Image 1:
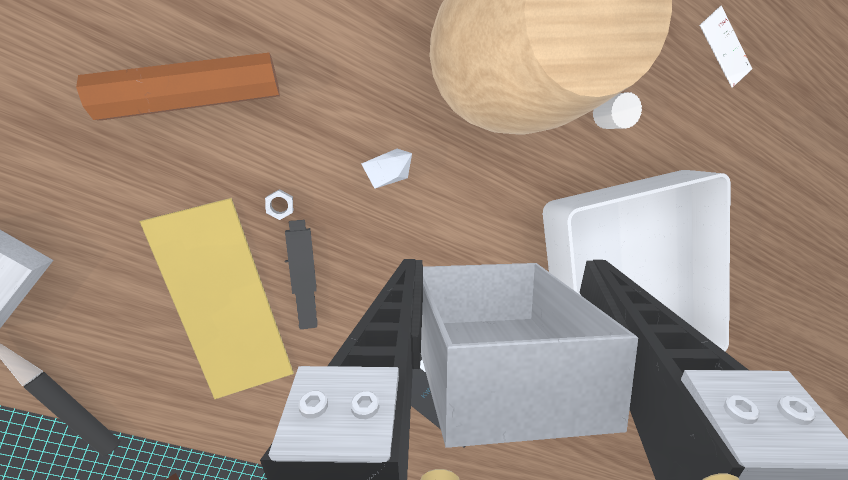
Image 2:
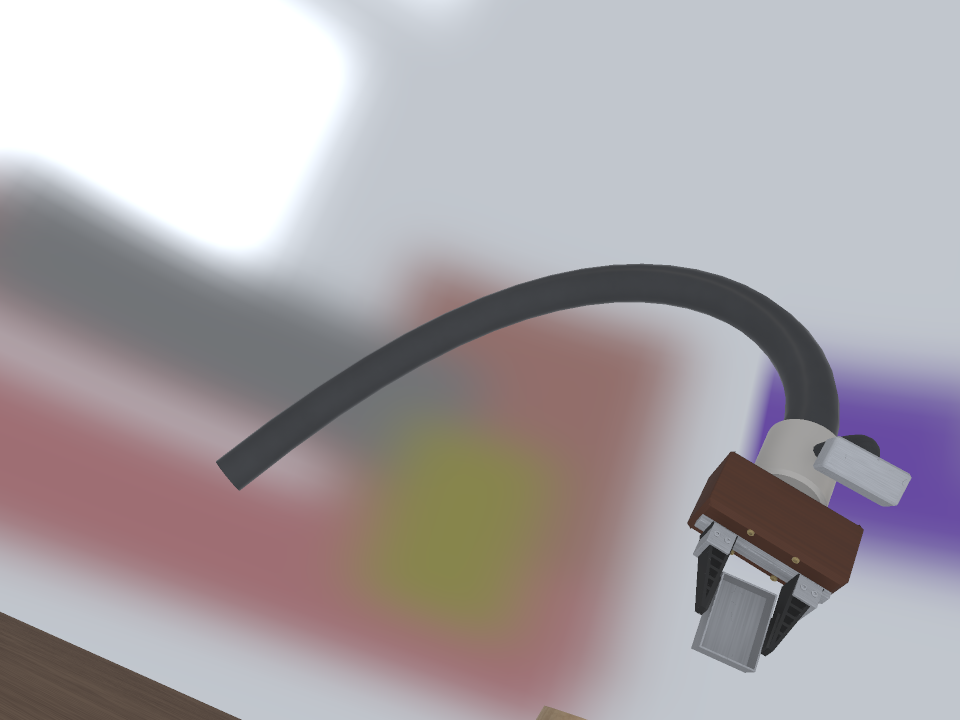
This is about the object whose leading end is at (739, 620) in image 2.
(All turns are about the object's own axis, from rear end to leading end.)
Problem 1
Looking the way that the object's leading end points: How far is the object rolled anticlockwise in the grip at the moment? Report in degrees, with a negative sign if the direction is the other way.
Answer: -9
